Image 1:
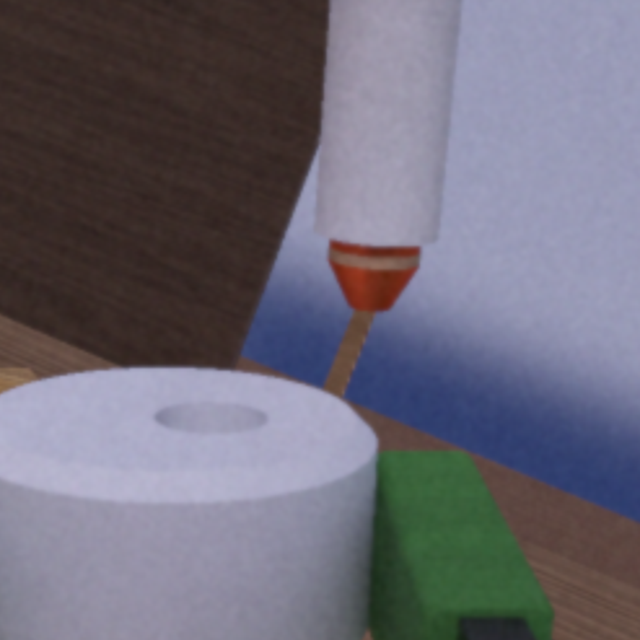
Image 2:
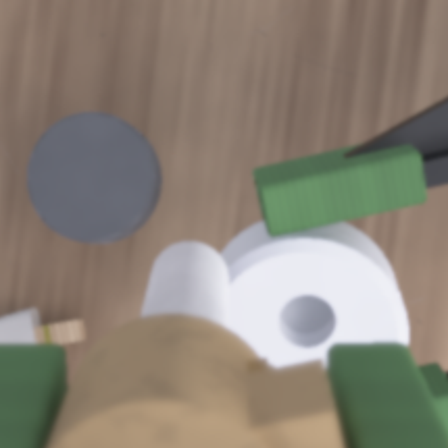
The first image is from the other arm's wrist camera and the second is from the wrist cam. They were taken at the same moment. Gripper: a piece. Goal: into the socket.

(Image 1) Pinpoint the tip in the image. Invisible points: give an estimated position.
(369, 306)
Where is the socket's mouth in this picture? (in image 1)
(211, 417)
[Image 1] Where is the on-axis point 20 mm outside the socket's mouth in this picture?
(215, 152)
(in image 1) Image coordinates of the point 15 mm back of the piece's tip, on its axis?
(384, 130)
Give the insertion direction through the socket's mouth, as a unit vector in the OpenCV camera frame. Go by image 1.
[-0.01, 0.97, 0.24]
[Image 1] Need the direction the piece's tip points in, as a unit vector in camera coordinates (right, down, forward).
[-0.05, 0.96, 0.28]
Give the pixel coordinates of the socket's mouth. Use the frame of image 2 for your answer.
(307, 321)
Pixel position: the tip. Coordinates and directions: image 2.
(191, 265)
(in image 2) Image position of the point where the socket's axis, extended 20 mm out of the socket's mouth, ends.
(311, 375)
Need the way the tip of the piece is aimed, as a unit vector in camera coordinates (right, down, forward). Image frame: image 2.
[0.01, -0.30, 0.95]
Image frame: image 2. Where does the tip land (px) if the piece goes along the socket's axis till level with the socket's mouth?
(194, 253)
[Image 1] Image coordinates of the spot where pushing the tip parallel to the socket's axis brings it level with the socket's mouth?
(366, 373)
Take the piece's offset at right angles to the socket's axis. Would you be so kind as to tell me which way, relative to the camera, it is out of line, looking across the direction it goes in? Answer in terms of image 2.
Toward the camera
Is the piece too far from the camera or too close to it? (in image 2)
Too close to the camera, by 9.6 mm.
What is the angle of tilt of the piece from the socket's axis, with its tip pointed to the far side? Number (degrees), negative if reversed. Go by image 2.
3
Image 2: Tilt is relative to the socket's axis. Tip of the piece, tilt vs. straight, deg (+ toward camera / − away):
-3°
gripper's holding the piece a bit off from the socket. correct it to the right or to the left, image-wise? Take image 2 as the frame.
to the right
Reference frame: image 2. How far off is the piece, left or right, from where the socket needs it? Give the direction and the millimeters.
17.5 mm left
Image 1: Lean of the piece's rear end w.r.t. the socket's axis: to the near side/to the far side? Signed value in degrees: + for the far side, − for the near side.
-3
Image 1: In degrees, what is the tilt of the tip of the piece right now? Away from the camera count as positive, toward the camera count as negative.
+3°
